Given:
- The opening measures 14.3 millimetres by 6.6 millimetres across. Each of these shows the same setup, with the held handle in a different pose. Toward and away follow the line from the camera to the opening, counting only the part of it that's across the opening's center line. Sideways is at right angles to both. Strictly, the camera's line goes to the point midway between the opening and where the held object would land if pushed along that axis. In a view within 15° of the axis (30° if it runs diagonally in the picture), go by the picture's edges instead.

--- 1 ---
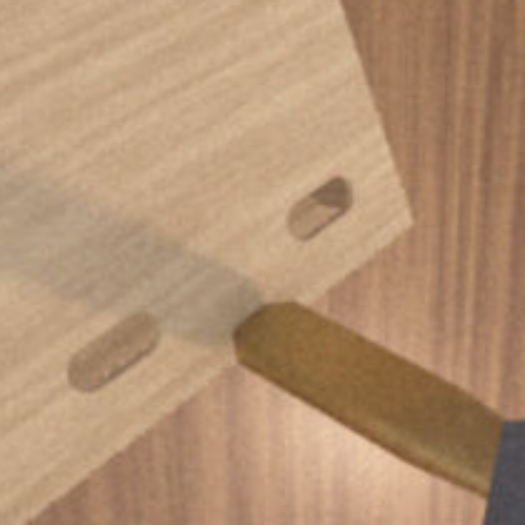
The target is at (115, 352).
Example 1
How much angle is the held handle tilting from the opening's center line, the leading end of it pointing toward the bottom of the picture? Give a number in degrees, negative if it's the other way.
-6
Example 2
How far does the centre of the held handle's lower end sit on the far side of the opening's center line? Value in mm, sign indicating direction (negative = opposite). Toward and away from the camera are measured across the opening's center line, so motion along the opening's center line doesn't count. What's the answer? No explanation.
18
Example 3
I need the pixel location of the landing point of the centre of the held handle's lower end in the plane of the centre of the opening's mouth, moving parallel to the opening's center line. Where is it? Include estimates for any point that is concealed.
(250, 322)

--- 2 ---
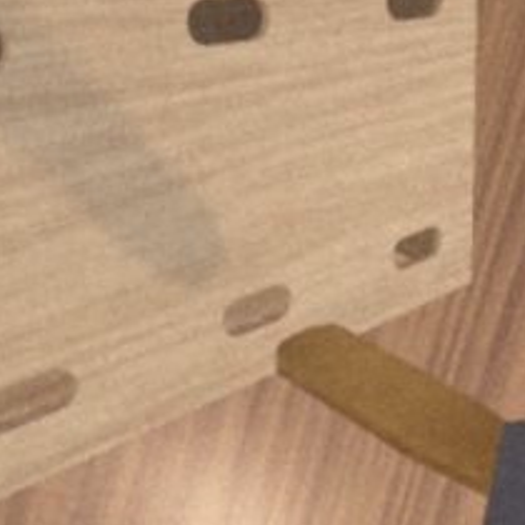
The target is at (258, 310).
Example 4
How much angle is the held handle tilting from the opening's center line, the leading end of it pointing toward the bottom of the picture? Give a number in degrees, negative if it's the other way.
-4
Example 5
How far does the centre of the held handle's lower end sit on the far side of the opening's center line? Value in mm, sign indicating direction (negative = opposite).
1
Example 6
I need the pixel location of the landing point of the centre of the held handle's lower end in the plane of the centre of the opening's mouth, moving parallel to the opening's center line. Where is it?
(256, 323)

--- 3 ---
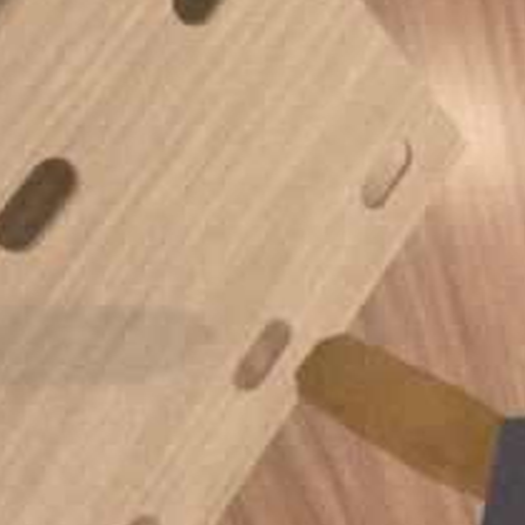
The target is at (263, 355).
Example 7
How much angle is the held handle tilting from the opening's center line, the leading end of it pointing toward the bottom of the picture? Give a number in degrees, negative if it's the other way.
0
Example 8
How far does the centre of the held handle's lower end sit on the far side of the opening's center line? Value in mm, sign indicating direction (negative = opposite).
0
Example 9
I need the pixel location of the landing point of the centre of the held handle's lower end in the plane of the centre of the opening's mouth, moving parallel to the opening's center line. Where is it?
(274, 338)

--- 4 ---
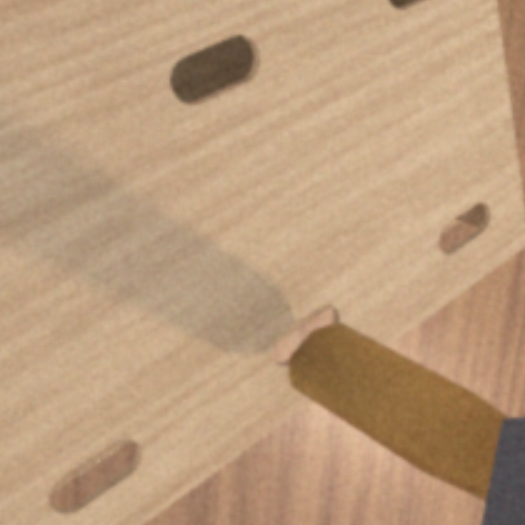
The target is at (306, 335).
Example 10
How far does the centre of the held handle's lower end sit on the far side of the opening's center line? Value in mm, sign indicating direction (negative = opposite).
-1
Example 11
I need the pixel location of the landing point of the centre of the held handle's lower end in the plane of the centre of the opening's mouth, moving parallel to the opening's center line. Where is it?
(295, 342)

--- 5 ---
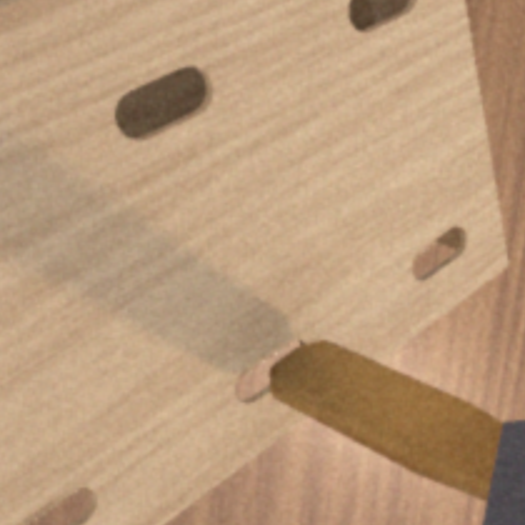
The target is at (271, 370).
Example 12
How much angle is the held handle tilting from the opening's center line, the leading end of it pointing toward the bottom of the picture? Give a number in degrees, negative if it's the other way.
3
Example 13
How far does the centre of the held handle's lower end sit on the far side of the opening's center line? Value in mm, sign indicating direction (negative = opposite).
1
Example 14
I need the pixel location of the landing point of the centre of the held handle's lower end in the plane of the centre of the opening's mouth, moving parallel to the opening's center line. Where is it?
(284, 360)

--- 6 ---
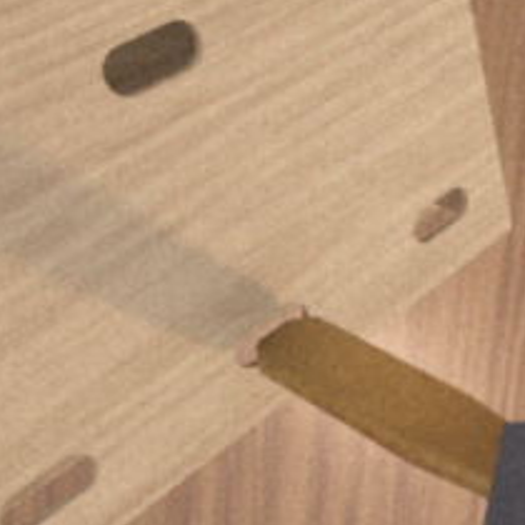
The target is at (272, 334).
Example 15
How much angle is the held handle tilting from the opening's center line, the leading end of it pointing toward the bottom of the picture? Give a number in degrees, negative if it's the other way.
0
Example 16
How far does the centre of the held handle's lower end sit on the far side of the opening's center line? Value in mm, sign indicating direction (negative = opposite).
0
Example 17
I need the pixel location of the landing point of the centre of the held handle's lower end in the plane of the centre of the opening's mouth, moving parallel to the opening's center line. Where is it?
(272, 334)

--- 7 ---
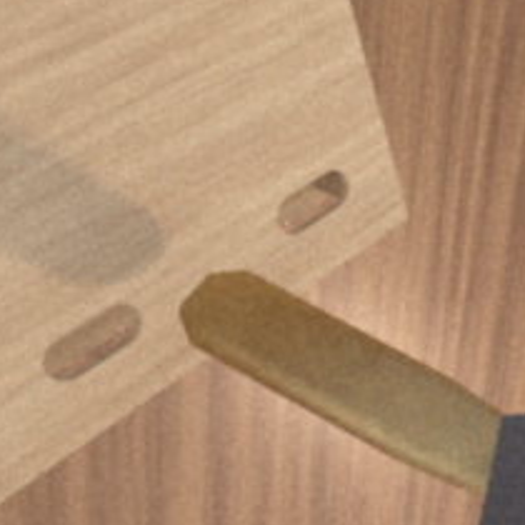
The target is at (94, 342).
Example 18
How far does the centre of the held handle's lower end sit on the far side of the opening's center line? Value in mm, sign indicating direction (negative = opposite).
5
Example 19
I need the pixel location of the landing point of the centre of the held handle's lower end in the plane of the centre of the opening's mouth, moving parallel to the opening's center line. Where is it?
(176, 283)

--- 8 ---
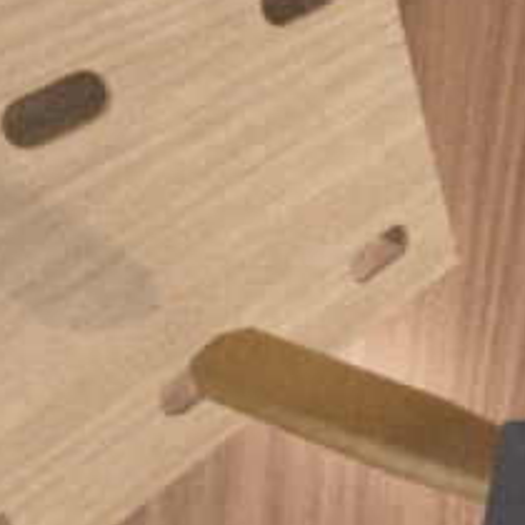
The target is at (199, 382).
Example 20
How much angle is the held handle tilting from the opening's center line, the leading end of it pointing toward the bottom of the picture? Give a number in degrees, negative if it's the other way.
9
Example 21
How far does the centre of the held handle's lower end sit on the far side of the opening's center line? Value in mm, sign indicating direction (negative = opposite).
-8
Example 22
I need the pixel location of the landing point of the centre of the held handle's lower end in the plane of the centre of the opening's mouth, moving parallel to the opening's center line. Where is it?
(181, 337)
